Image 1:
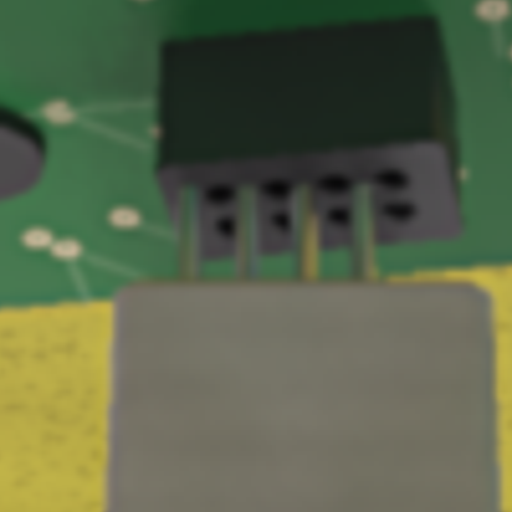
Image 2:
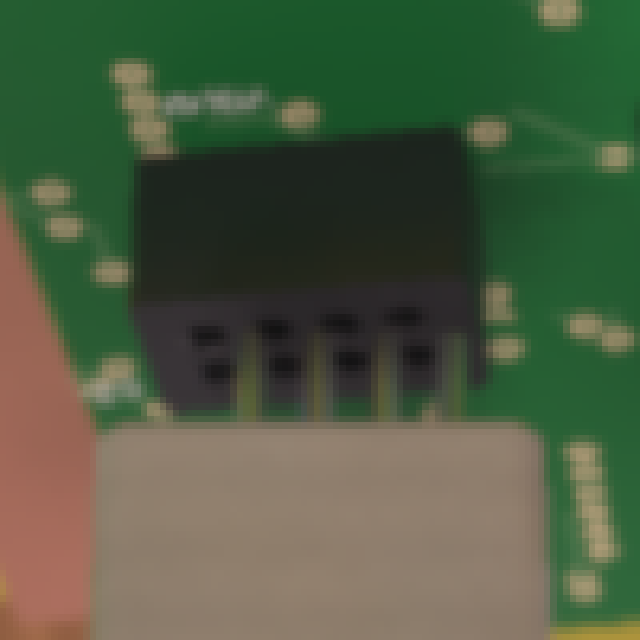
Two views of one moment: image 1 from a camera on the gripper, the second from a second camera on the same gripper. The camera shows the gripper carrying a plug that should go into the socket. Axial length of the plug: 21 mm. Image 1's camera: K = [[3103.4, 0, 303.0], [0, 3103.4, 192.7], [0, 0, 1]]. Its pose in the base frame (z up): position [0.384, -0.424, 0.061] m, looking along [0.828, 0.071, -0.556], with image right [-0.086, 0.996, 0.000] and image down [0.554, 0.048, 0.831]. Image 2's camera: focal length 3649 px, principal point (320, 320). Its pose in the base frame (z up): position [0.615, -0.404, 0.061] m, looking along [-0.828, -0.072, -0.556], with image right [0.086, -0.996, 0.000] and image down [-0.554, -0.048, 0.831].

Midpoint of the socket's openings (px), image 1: (310, 204)
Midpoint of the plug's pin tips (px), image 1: (275, 205)
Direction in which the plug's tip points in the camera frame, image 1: [-0.01, -0.86, 0.51]
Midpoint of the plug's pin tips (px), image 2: (352, 357)
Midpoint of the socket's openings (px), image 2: (311, 347)
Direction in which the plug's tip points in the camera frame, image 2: [0.01, -0.80, 0.60]
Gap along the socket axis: 0.3 mm
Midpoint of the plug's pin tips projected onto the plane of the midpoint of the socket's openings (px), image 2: (352, 351)
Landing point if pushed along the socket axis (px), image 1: (275, 200)
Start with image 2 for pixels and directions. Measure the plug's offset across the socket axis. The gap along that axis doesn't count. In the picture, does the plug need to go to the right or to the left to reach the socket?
It needs to go to the left.
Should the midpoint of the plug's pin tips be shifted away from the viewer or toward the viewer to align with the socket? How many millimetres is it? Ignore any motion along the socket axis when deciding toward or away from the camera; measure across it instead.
0.3 mm toward
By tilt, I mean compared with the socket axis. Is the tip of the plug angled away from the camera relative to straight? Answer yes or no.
yes
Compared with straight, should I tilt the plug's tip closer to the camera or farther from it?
Closer to the camera.
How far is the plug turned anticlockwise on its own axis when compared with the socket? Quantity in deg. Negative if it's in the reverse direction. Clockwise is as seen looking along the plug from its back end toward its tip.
-9.3
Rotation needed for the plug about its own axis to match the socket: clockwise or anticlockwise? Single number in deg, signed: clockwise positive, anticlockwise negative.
-9.3
